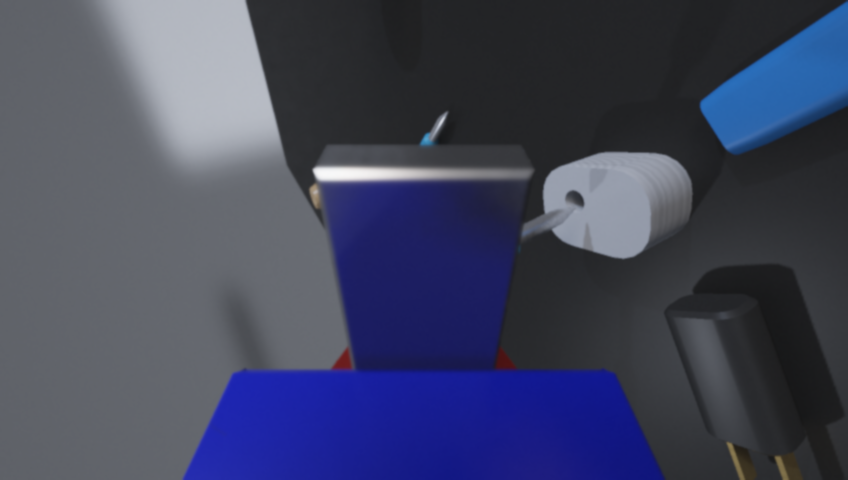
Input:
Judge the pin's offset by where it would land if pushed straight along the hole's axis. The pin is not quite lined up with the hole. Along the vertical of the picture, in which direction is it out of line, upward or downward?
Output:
Downward
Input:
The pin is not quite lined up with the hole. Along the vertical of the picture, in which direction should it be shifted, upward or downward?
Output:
Upward
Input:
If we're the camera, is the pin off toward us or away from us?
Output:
toward us
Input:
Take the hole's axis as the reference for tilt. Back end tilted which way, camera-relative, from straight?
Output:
Away from the camera.
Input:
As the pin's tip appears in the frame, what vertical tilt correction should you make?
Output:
Tip tilted down
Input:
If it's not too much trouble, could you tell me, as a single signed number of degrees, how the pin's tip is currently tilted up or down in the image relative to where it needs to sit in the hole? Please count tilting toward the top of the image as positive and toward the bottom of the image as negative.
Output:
+4°
